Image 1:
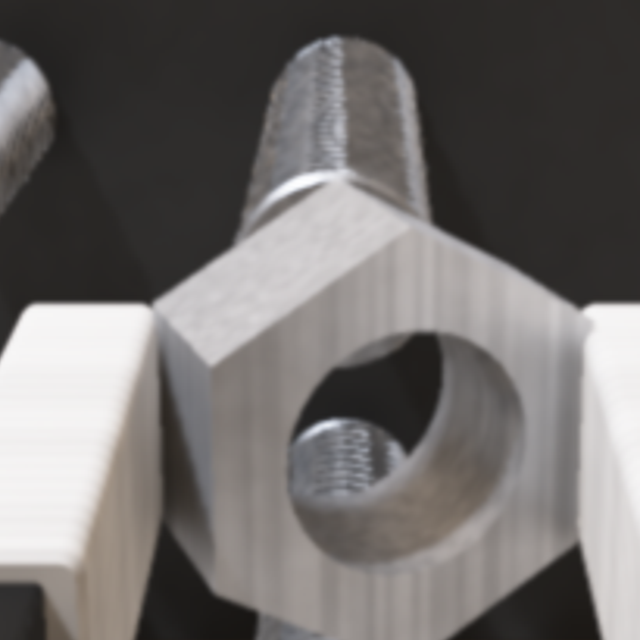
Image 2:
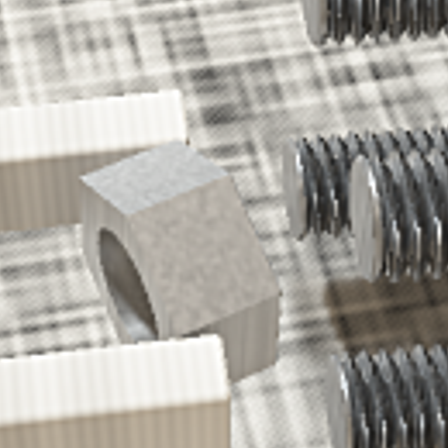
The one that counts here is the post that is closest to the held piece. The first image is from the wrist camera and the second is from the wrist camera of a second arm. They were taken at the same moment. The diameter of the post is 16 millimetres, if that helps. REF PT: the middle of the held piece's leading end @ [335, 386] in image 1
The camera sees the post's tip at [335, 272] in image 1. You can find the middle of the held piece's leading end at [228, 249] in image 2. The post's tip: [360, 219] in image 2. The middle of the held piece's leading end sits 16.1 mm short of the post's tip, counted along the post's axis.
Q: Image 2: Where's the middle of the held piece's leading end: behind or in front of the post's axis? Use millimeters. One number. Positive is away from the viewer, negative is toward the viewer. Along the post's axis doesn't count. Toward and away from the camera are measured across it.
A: +2.7

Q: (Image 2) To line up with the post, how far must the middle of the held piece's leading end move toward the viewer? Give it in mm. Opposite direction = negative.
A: +2.7

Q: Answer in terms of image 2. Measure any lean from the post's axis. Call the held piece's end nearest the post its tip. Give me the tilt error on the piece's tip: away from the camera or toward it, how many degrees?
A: Away from the camera, 12°

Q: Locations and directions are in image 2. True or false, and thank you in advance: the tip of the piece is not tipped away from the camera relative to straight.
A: False

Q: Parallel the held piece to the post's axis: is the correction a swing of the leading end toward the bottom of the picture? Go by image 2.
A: Yes
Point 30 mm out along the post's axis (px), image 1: [327, 405]
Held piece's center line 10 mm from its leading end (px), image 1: [388, 435]
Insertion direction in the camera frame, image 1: [0.00, -0.28, 0.96]
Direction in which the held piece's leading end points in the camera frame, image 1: [-0.36, -0.28, 0.89]
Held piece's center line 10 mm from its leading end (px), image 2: [154, 280]
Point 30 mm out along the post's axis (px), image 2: [113, 239]
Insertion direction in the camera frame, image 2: [0.99, -0.07, 0.09]
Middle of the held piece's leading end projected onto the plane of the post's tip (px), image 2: [358, 238]
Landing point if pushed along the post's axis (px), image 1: [338, 317]
